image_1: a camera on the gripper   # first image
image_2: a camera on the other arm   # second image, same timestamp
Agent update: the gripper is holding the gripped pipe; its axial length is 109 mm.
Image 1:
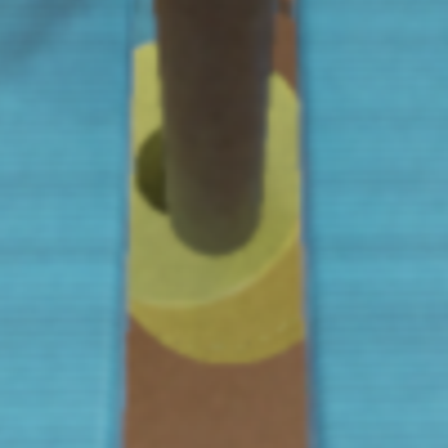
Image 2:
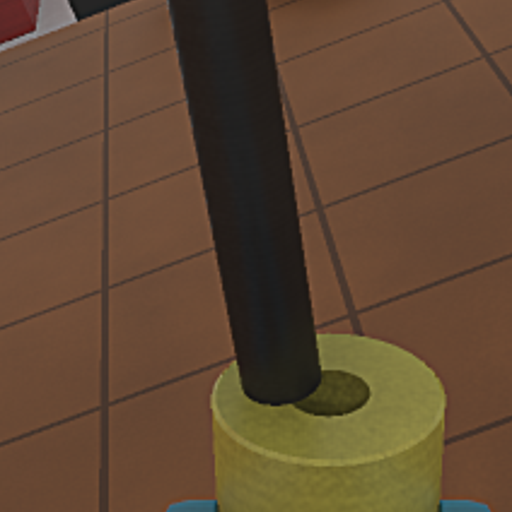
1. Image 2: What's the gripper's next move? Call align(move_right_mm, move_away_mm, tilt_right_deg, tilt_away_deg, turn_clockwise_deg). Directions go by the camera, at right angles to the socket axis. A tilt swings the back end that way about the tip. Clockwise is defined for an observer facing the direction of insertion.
align(4.1, -1.2, 6, 5, 0)
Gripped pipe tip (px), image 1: (215, 208)
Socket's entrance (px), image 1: (180, 168)
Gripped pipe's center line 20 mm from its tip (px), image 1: (215, 143)
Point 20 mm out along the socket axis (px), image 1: (135, 105)
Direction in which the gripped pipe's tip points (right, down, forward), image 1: [-0.03, 0.44, 0.90]
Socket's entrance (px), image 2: (328, 392)
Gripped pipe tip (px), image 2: (281, 379)
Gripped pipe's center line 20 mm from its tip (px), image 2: (248, 184)
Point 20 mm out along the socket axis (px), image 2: (328, 184)
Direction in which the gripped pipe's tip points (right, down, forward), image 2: [0.11, 0.77, 0.63]
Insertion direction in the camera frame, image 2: [0.00, 0.83, 0.55]
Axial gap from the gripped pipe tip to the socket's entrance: 1 mm
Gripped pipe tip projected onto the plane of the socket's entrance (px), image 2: (281, 385)
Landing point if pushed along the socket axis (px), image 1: (216, 210)
